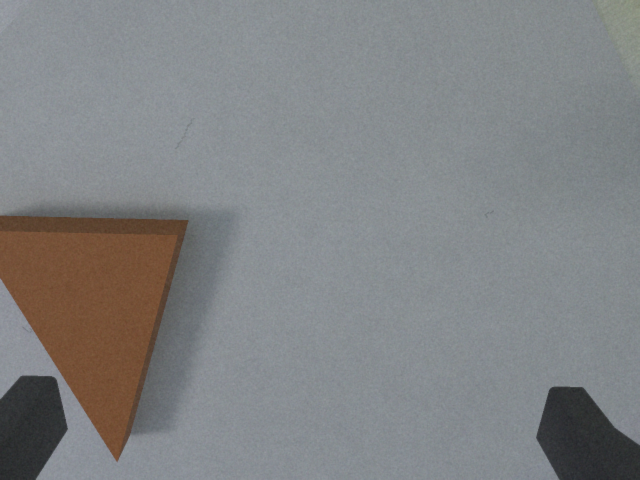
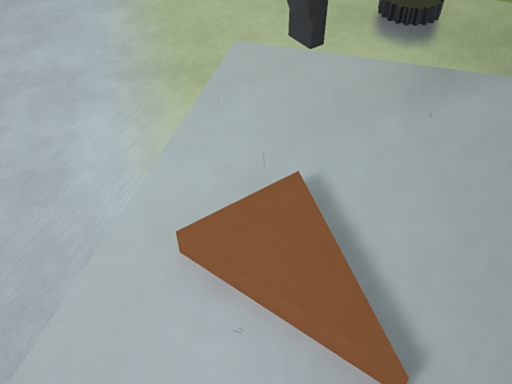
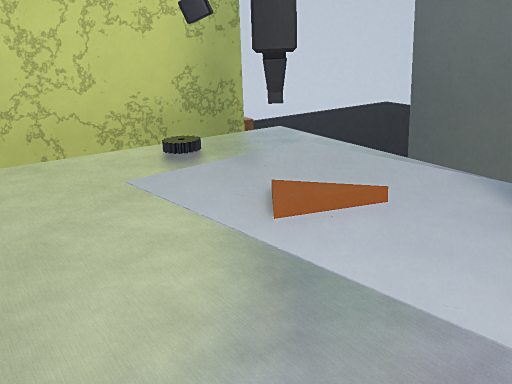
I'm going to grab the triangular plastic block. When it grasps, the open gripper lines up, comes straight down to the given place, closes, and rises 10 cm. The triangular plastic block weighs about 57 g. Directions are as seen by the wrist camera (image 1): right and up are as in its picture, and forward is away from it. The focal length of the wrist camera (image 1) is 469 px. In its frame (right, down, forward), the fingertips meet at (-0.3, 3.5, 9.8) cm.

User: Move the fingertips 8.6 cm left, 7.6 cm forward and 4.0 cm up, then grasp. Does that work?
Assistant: Yes
